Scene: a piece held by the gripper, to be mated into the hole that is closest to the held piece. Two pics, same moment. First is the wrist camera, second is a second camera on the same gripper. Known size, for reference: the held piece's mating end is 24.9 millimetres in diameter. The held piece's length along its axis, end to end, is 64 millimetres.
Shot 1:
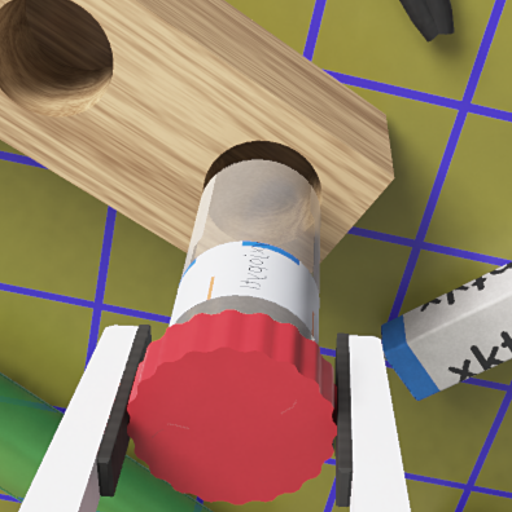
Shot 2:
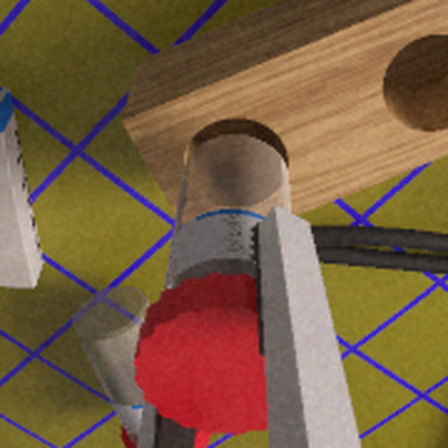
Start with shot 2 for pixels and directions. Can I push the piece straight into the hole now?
Yes. It's lined up and straight, so push it straight in.
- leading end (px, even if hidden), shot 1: (260, 211)
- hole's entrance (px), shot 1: (262, 195)
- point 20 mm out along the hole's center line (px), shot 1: (255, 242)
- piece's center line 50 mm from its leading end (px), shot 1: (240, 367)
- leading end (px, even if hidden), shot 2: (235, 179)
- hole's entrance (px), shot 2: (236, 164)
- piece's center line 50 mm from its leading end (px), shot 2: (228, 320)
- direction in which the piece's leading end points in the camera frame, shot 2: [0.04, -0.37, 0.93]
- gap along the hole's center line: 6.9 mm
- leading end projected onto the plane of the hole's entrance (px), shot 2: (235, 163)
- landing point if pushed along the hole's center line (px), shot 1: (262, 196)
